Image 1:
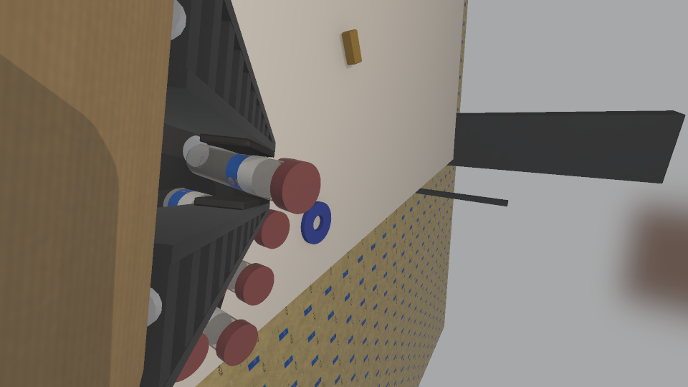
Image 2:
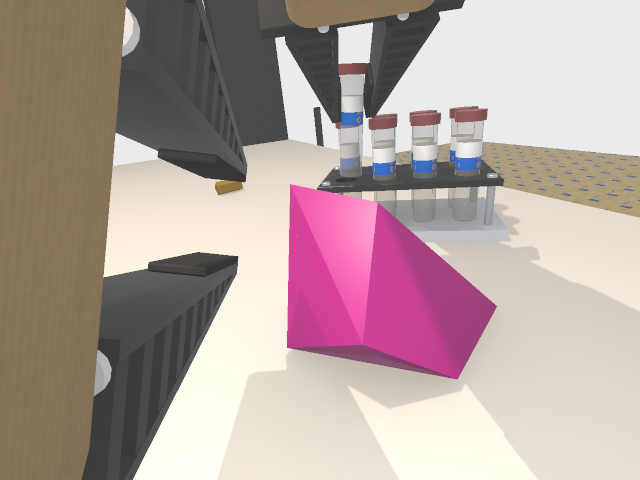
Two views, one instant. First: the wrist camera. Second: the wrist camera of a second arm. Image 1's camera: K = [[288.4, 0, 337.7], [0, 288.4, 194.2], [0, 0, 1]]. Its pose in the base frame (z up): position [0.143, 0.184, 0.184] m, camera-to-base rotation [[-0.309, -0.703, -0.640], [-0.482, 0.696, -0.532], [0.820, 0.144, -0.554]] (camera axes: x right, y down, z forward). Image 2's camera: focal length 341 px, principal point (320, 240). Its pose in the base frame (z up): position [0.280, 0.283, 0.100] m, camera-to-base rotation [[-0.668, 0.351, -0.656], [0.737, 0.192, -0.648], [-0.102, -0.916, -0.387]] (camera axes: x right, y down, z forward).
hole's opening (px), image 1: (199, 151)
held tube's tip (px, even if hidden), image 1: (201, 159)
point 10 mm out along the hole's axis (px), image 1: (210, 153)
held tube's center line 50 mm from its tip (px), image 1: (262, 176)
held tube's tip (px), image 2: (350, 175)
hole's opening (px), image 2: (346, 179)
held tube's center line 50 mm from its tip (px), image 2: (351, 102)
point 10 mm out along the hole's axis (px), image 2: (345, 166)
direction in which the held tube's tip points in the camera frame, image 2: [0.03, 0.90, 0.44]
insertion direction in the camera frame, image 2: [0.10, 0.92, 0.39]
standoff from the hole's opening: 2.8 mm
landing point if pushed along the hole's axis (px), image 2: (351, 179)
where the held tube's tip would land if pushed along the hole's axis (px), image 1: (198, 159)
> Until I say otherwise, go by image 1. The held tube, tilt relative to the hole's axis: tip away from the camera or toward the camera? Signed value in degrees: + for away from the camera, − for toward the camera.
3
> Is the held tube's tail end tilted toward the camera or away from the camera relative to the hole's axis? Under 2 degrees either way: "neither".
toward
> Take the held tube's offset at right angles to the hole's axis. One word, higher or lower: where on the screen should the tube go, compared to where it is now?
higher
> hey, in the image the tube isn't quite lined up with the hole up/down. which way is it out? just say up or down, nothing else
down
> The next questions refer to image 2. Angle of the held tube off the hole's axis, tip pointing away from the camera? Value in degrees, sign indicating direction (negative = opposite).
3
